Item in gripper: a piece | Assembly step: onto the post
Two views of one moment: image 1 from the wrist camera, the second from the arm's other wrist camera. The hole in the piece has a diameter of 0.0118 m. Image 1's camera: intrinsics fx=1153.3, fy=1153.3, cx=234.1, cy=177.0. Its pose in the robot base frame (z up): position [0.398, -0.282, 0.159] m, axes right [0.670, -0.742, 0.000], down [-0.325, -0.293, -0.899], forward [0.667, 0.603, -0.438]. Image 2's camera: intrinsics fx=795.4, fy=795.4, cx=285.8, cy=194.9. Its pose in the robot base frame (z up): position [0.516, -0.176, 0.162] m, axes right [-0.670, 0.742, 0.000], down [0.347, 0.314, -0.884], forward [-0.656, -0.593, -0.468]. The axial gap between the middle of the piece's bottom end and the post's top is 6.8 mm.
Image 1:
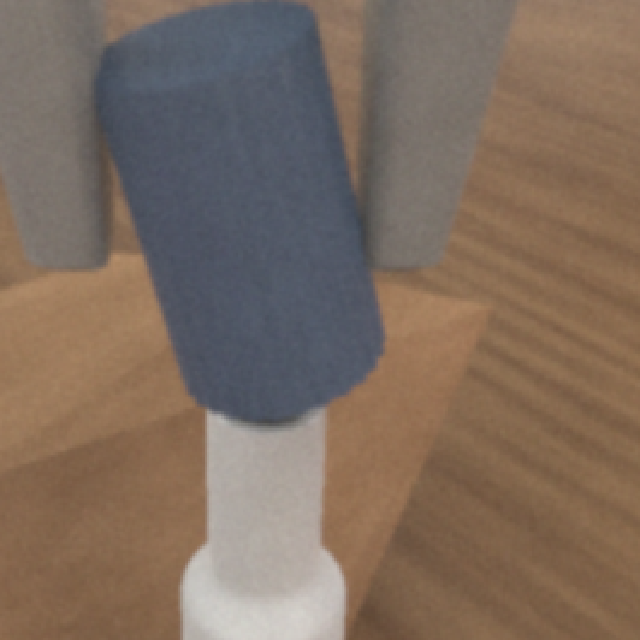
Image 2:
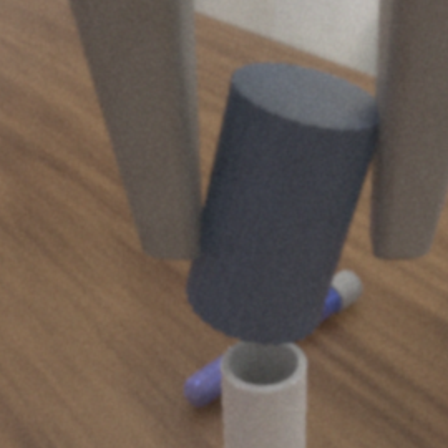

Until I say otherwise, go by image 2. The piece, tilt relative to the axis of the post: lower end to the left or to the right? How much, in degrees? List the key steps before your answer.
Lower end at (253, 299)
20 mm back along its center line: (292, 156)
If it were straight, that would be at (250, 151)
The difference has a component of 41.9 px to the right
At about 8.97 px/mm, that's 41.9 / 8.97 = 4.7 mm
Its rear end leans asin(4.7 / 20) = 14° that way, so its lower end points to the left
Answer: left, 14°

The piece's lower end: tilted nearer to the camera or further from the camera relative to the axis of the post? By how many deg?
further, 1°

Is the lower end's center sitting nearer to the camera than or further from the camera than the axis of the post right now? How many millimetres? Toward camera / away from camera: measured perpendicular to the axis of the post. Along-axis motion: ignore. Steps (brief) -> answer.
Image 2: lower end at (253, 299), post at (263, 362)
Image 1: lower end at (283, 353), post at (266, 395)
Let g be the gap along the axis, d the offset away from image 2's camera, and s the offset to the right in image 2
s ≈ -1.1 mm
In image 2 it looks 7.5 mm out along the axis: 0.77 g + 0.64 d = 7.5
In image 1 it looks 3.4 mm out along the axis: 0.8 g - 0.59 d - 0.05 s = 3.4
Solving: g = 6.8 mm, d = 3.5 mm
Answer: further, 3.5 mm

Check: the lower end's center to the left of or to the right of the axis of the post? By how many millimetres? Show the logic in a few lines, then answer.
Lower end at (253, 299), post at (263, 362)
Gap along the axis ≈ 6.8 mm
Pushed straight on, it lands at (254, 343)
Its miss has a component of 8.4 px to the left
Scale that way ≈ 8.0 px/mm
Offset = 8.4 / 8.0 = 1.0 mm
Answer: left, 1.0 mm

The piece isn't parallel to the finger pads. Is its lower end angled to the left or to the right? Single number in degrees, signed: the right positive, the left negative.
-14
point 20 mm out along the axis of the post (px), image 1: (269, 190)
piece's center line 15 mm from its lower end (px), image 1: (240, 194)
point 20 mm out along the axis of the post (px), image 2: (261, 220)
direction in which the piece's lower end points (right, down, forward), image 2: [-0.23, 0.86, 0.46]
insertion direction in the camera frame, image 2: [0.00, 0.88, 0.47]
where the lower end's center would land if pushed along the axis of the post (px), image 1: (281, 420)

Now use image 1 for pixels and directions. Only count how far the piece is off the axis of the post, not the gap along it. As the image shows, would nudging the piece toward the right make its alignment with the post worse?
Yes

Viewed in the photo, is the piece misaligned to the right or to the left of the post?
Right

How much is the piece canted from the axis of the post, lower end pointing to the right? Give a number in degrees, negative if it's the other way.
14

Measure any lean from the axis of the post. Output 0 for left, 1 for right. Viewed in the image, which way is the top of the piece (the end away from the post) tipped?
0
